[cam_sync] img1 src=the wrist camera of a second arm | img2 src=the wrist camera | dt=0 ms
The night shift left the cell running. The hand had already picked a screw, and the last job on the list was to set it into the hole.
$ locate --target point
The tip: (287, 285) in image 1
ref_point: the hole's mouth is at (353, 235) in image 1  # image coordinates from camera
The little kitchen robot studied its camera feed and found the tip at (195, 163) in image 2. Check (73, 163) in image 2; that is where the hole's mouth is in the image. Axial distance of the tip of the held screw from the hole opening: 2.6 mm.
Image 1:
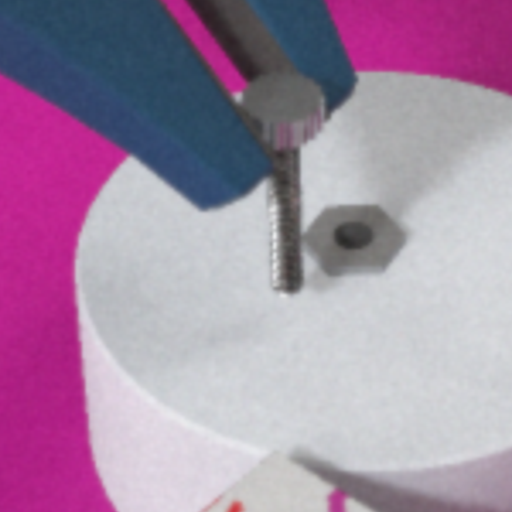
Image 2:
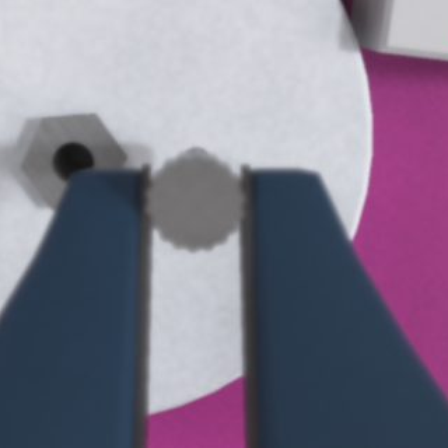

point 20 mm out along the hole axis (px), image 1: (351, 70)
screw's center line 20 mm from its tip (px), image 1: (282, 117)
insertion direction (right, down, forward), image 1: [0.09, 0.75, 0.65]
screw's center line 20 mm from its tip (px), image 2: (195, 199)
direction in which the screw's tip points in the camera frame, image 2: [0.00, -0.19, 0.98]
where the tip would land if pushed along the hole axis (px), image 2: (195, 159)
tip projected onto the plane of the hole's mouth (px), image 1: (288, 306)
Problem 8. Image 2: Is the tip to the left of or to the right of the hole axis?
right
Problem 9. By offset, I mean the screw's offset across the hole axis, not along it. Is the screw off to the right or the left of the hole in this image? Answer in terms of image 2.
The right
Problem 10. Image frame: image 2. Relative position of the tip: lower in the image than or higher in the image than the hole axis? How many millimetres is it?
higher, 0.3 mm
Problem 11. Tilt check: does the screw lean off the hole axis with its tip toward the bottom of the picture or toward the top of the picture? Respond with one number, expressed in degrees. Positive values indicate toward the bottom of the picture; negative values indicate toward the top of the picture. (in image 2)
0
